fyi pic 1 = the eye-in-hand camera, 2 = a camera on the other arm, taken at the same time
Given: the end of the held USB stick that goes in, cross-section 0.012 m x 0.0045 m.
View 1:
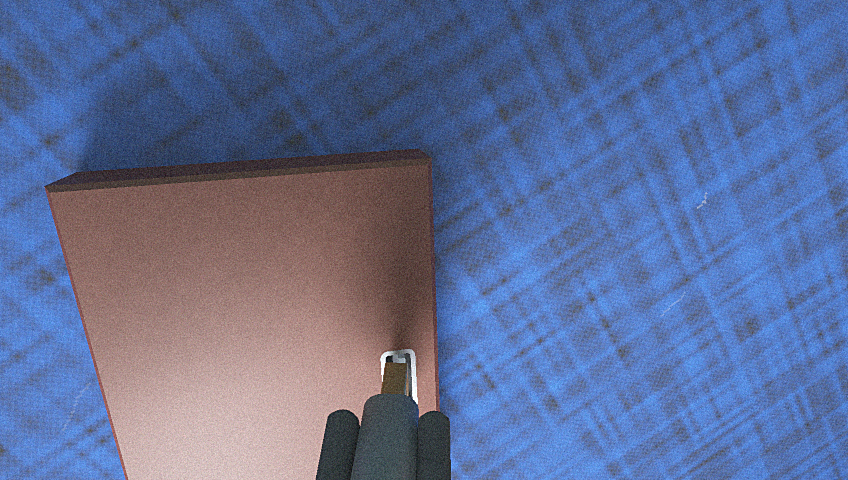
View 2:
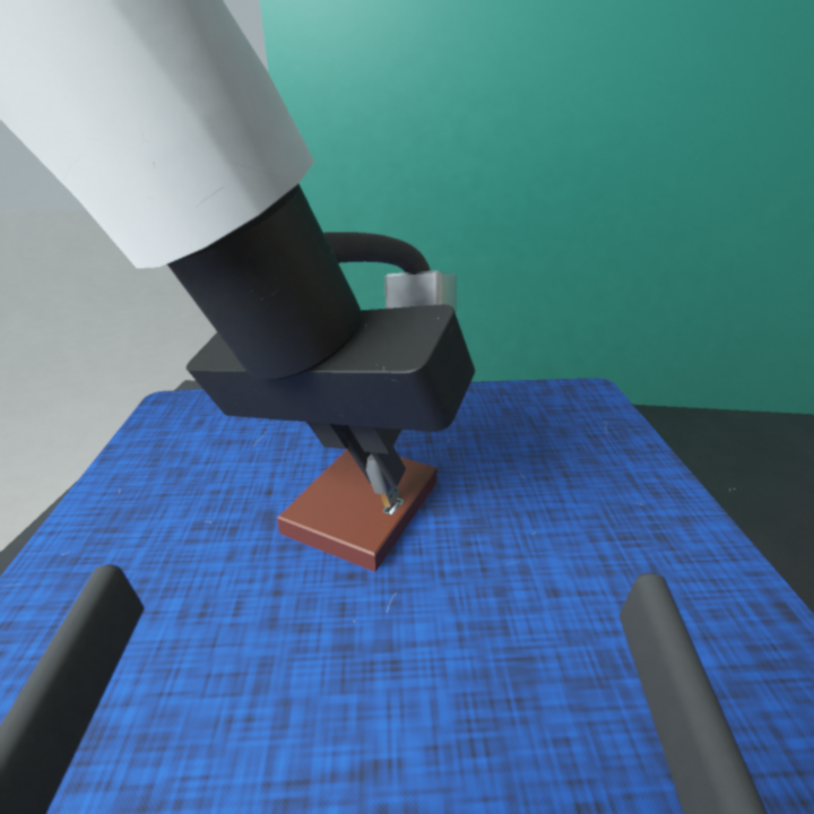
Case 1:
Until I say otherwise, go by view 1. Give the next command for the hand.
Swing the held USB stick's tail end 14° to the right and 3° toward the viewer, pivoting on its tip. Shift the held USB stick 0.7 mm to the right and 1.2 mm away from the viewer. Then slide it straight in.
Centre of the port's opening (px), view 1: (399, 381)
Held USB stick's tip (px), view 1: (397, 386)
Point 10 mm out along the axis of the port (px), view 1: (407, 410)
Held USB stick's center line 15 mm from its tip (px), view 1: (391, 444)
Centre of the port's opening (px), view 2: (393, 506)
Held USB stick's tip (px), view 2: (392, 500)
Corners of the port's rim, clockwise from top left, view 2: (394, 498), (402, 500), (392, 514), (384, 511)
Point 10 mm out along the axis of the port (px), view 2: (392, 492)
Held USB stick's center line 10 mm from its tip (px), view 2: (387, 486)
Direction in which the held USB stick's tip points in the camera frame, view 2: [0.25, 0.84, 0.48]
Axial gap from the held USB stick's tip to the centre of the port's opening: 3.4 mm
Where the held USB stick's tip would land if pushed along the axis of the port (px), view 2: (392, 504)
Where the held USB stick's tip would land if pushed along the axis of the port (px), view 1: (394, 377)
